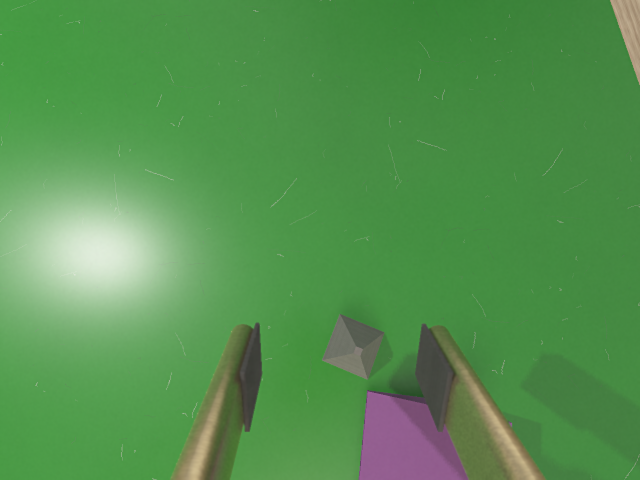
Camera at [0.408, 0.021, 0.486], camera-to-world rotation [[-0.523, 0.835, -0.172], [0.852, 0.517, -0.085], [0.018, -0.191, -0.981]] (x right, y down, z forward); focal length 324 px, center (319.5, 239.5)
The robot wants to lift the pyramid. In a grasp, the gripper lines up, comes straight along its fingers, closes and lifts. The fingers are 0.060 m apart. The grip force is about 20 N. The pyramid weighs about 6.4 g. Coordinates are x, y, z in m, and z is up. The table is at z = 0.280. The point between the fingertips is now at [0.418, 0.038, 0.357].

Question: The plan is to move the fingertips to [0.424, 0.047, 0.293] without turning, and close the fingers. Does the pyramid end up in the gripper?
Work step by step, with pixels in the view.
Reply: Open fingertips: [285, 351] and [390, 351]
Their height above the table: 0.013 m
Way in: clear.
The fingers overlap it by 0.008 m from their tips.
They meet a corner or a slope.
That's too steep for friction to hold.
Answer: No.
